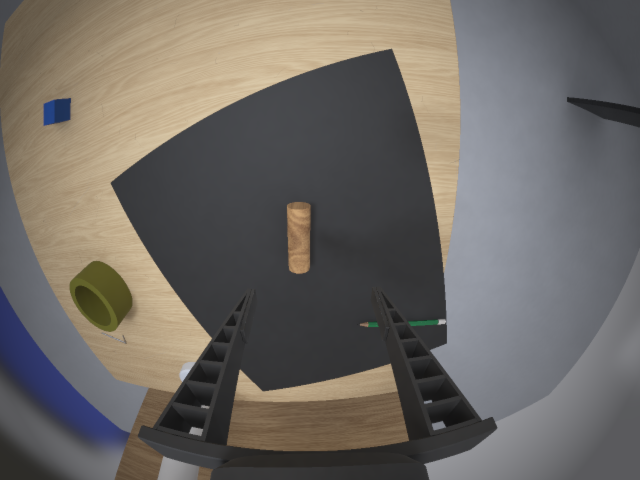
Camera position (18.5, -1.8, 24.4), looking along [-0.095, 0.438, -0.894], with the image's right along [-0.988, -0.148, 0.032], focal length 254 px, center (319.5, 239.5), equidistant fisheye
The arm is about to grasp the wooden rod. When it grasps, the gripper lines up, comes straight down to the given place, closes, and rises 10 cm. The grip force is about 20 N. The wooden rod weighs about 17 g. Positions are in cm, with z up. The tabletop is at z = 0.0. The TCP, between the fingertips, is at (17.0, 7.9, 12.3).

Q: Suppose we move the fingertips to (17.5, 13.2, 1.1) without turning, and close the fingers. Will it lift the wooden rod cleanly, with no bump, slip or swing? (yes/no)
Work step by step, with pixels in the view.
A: Open fingertips: (269, 266) and (334, 266)
Their height above the table: 1.1 cm
Way in: clear.
The fingers overlap it by 1.2 cm from their tips.
Width at the pads: 2.2 cm
Once gripped, the pads press on it head-on.
Weight: about 17 g
Center of mass: (298, 238), 3.4 cm horizontally from the middle of where it's gripped
The pads can hold that.
Answer: yes

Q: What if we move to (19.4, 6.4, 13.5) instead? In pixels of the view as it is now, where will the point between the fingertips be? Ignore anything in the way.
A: (273, 282)

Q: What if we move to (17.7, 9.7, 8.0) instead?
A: (301, 277)

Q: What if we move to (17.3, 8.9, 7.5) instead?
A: (307, 266)

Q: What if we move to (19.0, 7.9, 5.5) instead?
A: (289, 240)

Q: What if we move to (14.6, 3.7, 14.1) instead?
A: (375, 254)

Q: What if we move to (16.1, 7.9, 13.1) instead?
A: (328, 304)

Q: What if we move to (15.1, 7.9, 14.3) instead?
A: (348, 320)
